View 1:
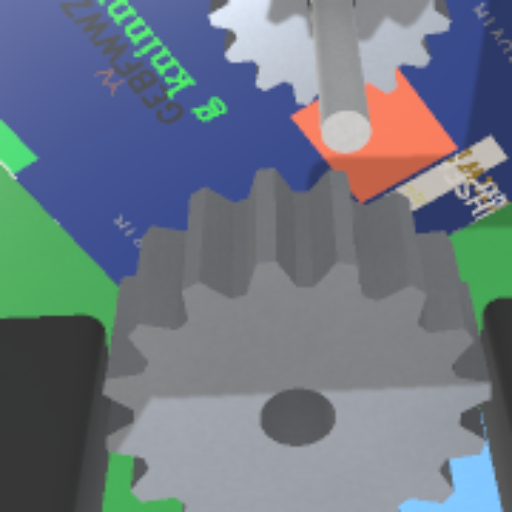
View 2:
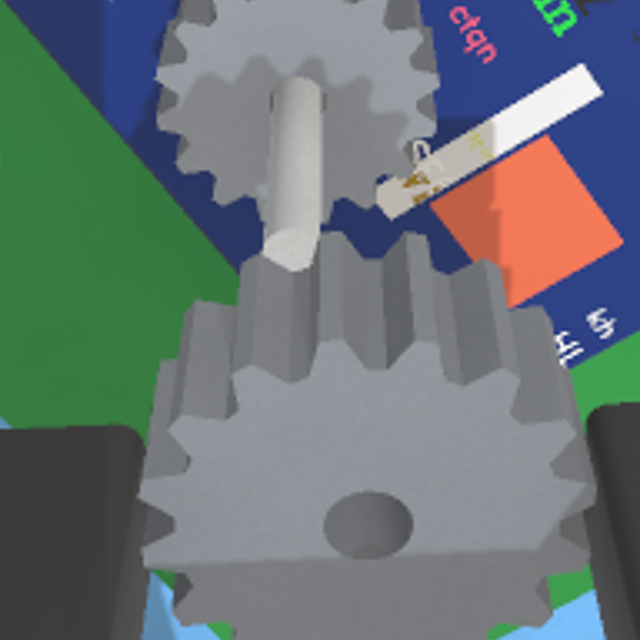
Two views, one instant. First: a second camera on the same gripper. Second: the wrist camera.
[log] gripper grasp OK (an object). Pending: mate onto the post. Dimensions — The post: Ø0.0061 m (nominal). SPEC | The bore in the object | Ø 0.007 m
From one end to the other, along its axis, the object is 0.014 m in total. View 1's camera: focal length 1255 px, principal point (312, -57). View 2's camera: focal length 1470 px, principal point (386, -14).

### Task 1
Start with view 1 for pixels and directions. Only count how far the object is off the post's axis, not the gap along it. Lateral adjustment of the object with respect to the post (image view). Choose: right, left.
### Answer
Right
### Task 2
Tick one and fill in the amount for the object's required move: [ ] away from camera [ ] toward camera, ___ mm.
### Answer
Toward camera, 2.7 mm
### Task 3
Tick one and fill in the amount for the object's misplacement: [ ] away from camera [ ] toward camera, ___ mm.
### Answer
Away from camera, 2.7 mm
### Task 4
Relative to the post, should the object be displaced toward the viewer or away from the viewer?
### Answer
Toward the viewer
